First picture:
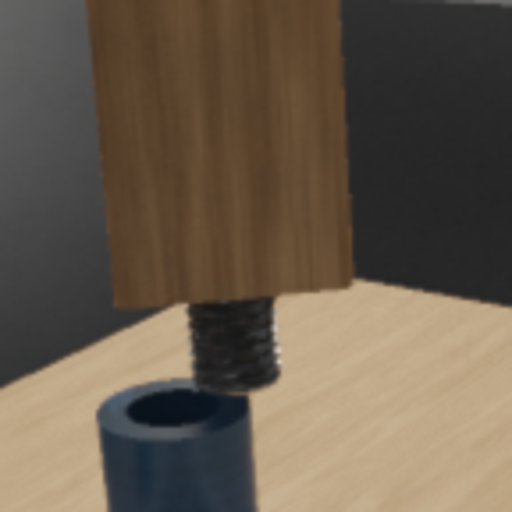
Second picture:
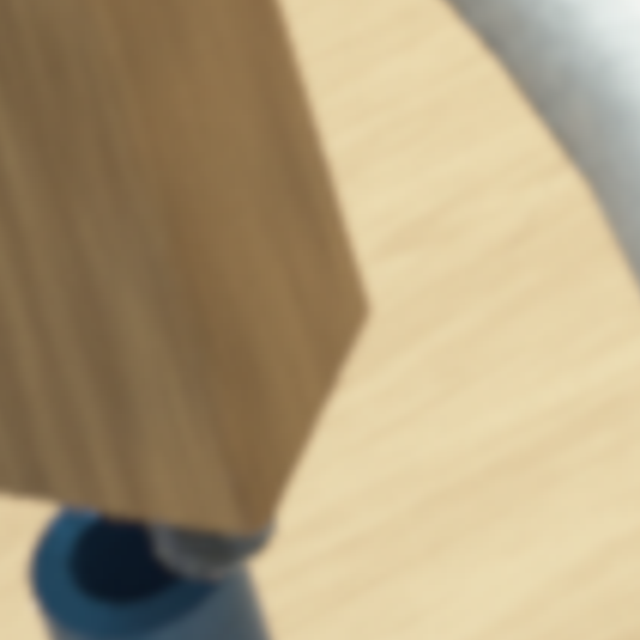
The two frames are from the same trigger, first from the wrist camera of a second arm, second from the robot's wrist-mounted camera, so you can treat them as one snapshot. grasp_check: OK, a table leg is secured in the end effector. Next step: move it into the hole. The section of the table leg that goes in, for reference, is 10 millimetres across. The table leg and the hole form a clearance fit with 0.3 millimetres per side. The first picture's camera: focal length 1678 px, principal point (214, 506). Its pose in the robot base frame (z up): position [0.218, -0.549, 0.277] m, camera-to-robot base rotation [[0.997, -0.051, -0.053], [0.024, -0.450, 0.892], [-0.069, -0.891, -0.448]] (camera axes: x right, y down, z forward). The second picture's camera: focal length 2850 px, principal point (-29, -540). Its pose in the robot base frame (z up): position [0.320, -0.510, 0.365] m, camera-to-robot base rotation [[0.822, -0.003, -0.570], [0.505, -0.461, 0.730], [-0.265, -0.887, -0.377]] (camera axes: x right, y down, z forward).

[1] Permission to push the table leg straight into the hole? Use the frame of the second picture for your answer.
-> No. Move the table leg 6.7 mm left and 2.8 mm to the far side. Then guide it straight in.
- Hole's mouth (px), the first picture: (173, 407)
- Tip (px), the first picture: (236, 379)
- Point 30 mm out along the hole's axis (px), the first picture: (148, 135)
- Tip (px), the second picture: (217, 530)
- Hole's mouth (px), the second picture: (132, 551)
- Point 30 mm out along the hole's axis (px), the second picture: (31, 243)
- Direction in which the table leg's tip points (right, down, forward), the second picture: [0.27, 0.89, 0.37]
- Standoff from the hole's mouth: 1.9 mm
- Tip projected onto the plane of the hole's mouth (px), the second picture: (223, 548)
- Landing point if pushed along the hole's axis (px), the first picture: (237, 395)
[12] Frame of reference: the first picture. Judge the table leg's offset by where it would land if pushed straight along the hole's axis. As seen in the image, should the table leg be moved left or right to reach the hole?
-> Left
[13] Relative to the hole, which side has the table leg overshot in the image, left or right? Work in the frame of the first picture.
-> Right
